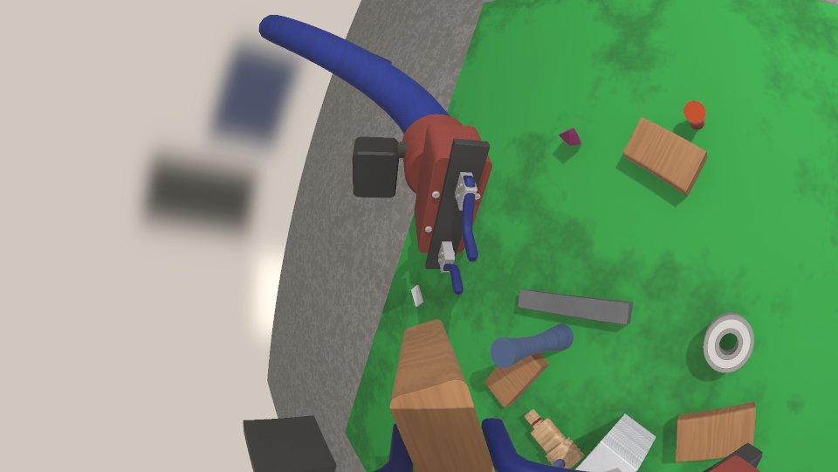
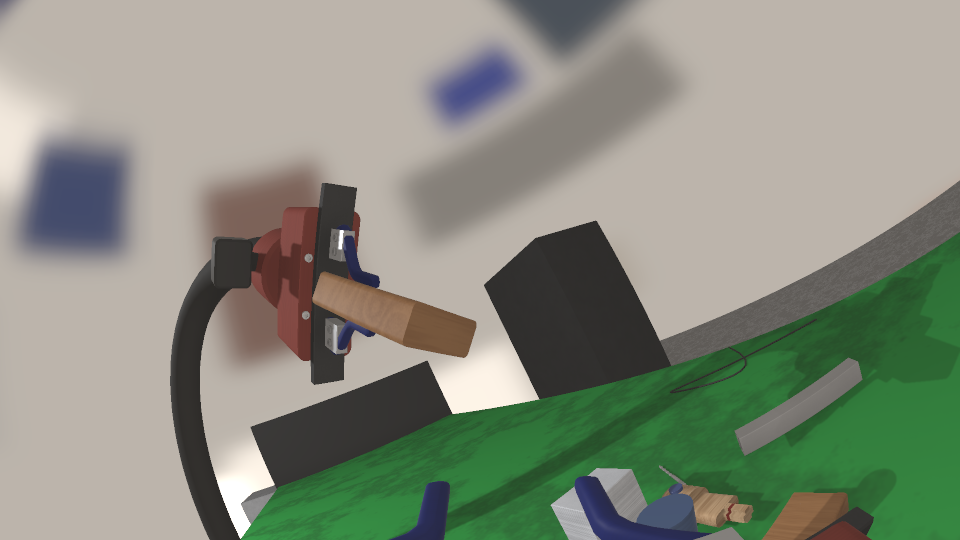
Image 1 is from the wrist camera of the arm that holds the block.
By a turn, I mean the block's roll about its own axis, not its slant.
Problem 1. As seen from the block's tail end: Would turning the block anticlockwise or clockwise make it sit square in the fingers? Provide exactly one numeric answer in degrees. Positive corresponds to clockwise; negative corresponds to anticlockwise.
18
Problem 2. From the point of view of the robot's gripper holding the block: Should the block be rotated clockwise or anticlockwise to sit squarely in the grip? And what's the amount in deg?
18 degrees clockwise
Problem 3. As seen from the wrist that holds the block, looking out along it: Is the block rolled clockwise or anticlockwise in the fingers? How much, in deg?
18 degrees anticlockwise
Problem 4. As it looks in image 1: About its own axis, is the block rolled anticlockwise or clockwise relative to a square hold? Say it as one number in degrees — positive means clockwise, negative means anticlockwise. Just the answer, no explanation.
-18
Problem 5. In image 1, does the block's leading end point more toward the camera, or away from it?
Away
